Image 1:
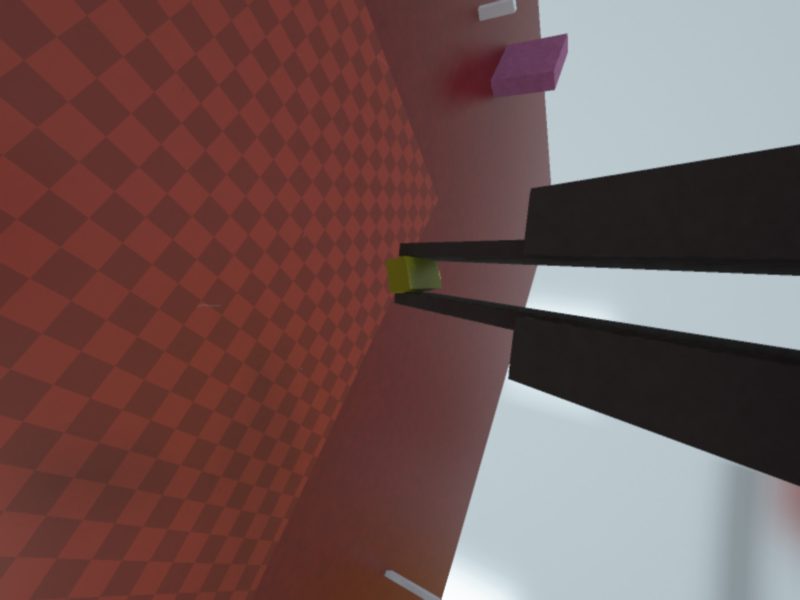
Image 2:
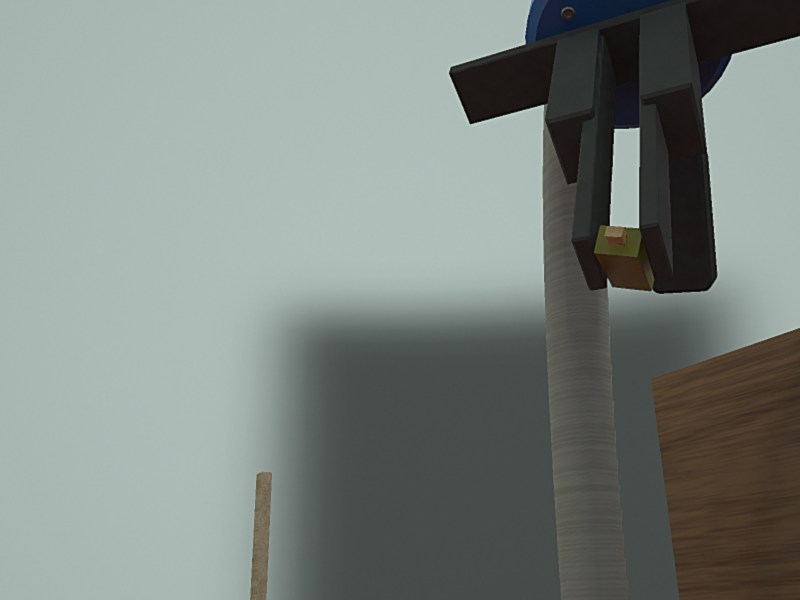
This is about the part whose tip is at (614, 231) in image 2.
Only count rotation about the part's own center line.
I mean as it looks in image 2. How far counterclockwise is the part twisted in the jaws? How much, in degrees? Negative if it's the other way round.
-16.4
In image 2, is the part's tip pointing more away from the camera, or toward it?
Toward
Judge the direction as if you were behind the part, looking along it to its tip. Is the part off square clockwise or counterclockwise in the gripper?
Counterclockwise
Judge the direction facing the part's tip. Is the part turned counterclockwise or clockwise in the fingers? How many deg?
16.4 degrees clockwise
